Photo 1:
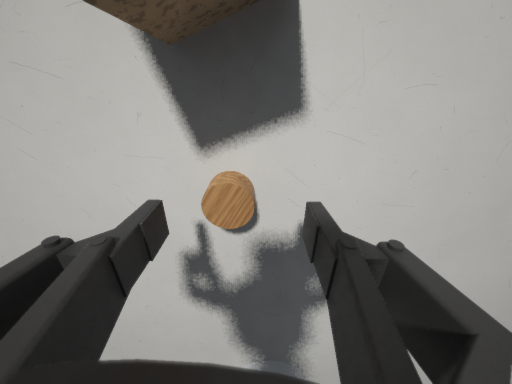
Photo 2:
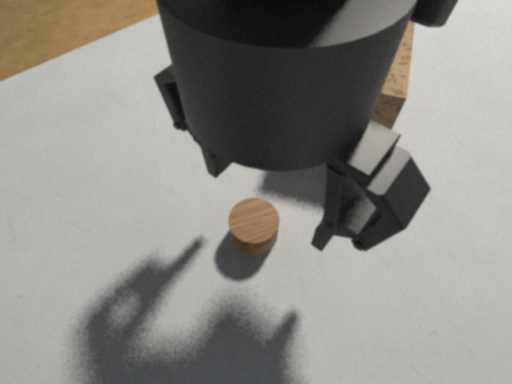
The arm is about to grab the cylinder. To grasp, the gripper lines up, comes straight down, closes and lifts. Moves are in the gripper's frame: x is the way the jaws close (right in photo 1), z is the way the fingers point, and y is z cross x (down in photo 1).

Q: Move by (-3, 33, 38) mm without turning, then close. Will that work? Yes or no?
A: No
